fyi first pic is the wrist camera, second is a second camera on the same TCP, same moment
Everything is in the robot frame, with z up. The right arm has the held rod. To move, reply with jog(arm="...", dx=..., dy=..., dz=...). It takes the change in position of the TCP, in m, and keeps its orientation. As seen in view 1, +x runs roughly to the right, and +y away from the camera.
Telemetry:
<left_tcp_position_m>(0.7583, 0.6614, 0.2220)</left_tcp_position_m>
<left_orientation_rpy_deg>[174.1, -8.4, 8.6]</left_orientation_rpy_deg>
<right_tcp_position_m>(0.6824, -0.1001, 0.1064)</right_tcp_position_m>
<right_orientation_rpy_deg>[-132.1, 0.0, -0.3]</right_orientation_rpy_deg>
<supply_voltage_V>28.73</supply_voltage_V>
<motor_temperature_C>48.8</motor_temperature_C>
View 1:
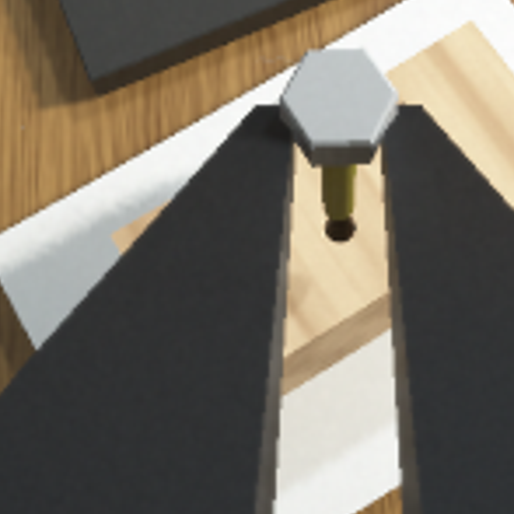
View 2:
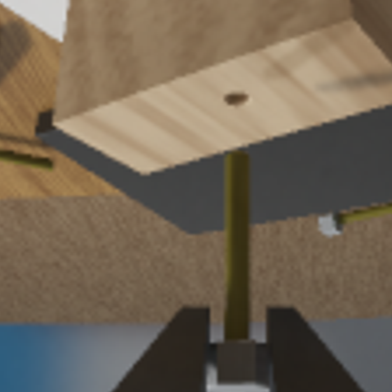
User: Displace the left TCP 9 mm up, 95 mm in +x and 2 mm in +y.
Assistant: jog(arm="left", dx=0.0950, dy=0.0020, dz=0.0090)
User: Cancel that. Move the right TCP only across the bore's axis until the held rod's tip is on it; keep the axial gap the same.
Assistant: jog(arm="right", dx=0.0000, dy=0.0000, dz=0.0000)
